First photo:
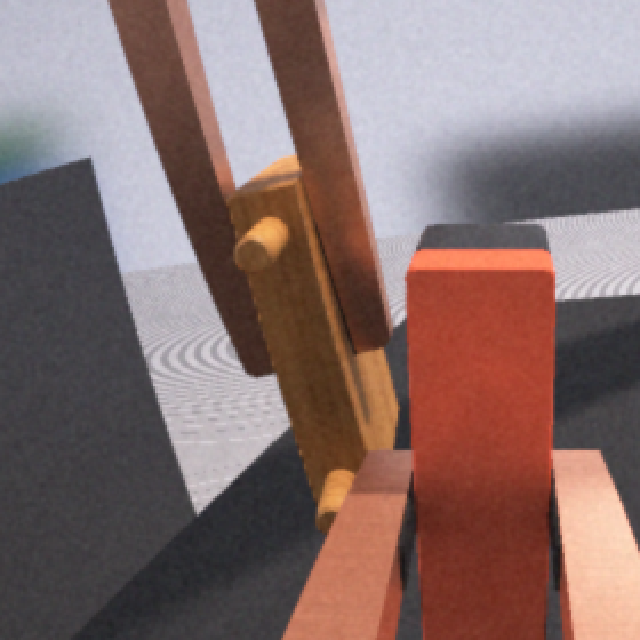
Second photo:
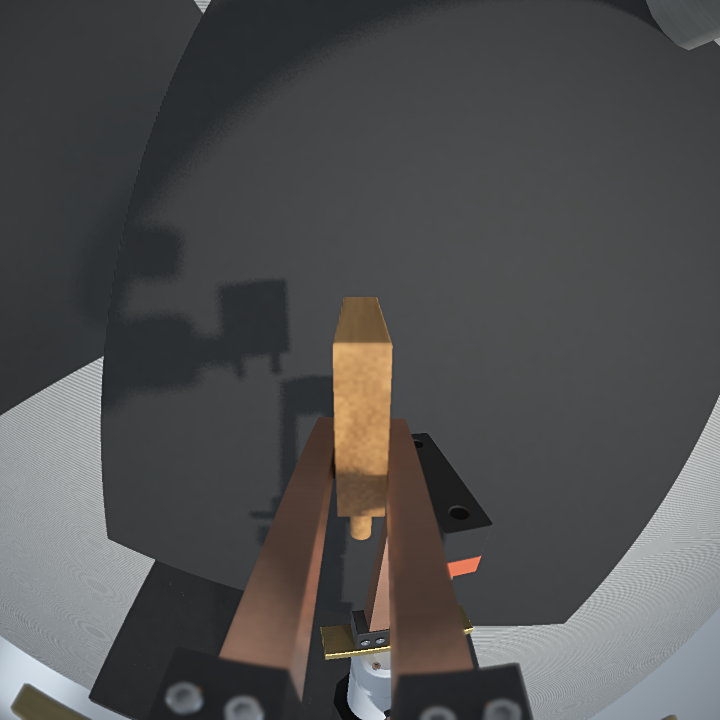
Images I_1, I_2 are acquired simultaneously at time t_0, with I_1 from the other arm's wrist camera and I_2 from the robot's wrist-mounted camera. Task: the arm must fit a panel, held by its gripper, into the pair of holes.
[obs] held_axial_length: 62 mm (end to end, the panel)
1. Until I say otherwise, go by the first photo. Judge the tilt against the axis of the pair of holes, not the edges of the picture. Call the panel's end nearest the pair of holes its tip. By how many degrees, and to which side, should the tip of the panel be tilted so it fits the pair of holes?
3° to the left
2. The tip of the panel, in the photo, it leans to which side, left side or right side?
right
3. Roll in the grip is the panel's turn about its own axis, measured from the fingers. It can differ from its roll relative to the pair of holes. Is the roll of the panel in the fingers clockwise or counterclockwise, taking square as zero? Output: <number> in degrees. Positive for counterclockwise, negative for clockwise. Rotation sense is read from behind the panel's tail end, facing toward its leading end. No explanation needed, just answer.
+2
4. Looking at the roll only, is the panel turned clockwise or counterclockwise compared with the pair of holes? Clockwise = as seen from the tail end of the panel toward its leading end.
clockwise
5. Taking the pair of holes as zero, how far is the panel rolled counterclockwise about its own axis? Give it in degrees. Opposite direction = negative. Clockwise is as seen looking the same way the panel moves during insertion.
-11
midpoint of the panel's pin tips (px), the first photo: (293, 398)
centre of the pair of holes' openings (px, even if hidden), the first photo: (485, 429)
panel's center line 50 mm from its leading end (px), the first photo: (333, 303)
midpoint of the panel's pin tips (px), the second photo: (360, 487)
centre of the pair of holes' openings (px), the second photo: (434, 474)
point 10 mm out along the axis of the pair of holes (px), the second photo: (438, 452)
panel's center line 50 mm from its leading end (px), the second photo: (361, 353)
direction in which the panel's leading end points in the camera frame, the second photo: [0.00, 0.95, 0.32]
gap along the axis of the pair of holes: 0.6 mm
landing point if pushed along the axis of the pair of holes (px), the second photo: (360, 488)
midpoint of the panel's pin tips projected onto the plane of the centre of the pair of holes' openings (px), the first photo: (292, 400)
